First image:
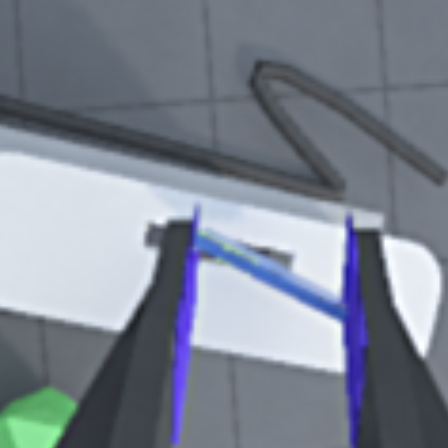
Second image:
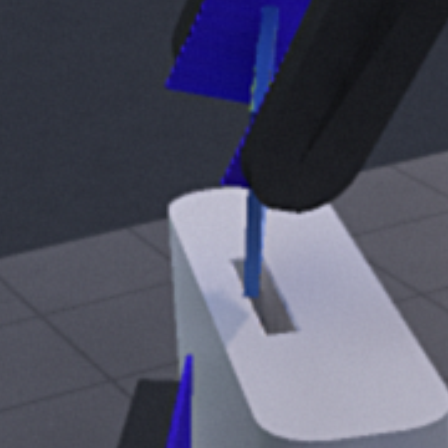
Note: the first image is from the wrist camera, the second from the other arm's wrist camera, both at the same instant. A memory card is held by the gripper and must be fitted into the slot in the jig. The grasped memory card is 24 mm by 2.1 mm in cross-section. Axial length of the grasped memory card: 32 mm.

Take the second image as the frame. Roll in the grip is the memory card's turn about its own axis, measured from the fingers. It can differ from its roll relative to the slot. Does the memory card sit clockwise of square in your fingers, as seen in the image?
Yes
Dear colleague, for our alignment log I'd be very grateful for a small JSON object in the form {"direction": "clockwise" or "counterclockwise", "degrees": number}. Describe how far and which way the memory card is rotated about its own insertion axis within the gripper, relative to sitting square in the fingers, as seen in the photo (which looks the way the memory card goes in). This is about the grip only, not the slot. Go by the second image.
{"direction": "clockwise", "degrees": 24.8}
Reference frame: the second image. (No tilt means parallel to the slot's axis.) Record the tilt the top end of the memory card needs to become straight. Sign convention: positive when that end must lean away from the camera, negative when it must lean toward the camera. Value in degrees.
17.8°
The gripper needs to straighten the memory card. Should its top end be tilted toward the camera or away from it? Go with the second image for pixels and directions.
away
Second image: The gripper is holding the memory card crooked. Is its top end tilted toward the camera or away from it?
toward
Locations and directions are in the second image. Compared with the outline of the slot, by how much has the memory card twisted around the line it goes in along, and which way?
Clockwise, 14.9°.
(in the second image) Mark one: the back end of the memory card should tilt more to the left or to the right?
left
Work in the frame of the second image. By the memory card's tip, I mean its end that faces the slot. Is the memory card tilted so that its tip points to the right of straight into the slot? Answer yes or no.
no
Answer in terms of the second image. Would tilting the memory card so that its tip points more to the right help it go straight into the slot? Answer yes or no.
yes
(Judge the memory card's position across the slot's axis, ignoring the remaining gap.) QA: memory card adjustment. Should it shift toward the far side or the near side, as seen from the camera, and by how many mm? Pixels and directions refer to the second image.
Near side, 7.2 mm
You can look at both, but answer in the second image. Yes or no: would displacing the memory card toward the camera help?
Yes
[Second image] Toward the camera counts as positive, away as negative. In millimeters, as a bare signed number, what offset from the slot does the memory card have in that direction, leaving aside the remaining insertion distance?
-7.2
